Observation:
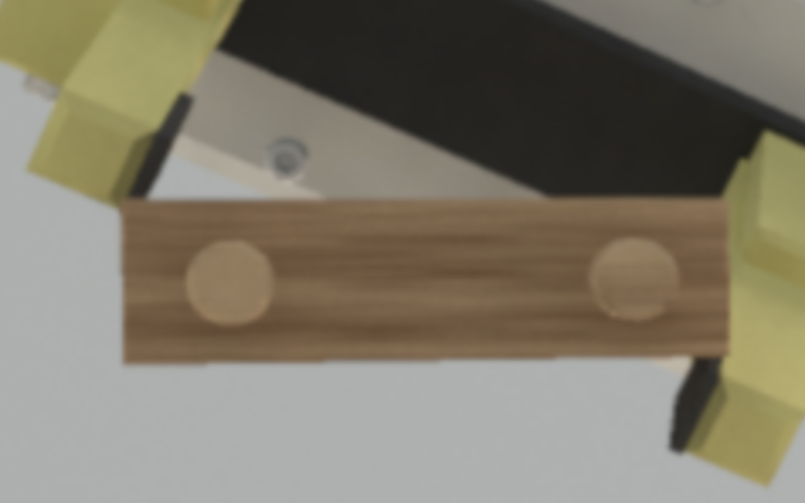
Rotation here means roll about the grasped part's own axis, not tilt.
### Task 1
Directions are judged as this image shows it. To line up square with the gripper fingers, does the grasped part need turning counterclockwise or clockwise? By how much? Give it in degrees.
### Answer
Clockwise, 25°
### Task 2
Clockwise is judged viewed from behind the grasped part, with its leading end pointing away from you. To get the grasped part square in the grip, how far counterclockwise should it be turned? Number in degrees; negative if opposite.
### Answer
+25
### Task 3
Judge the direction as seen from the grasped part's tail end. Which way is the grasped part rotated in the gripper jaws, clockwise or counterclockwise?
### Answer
Clockwise
